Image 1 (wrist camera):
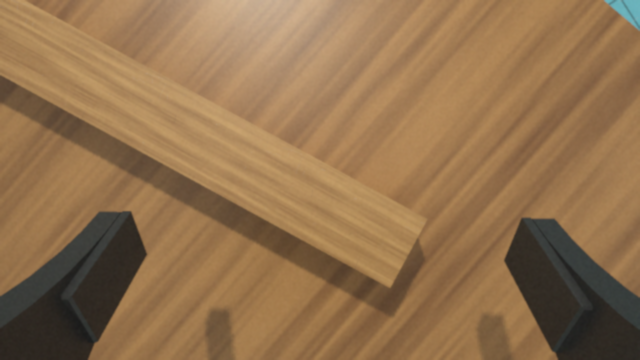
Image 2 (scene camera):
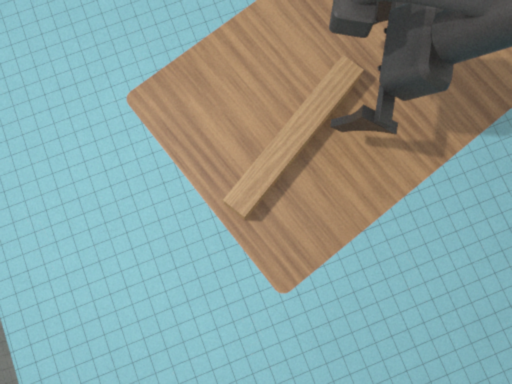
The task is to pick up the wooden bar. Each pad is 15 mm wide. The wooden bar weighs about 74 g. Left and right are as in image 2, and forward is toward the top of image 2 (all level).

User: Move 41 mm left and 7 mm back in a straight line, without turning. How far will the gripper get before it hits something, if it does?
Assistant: All the way
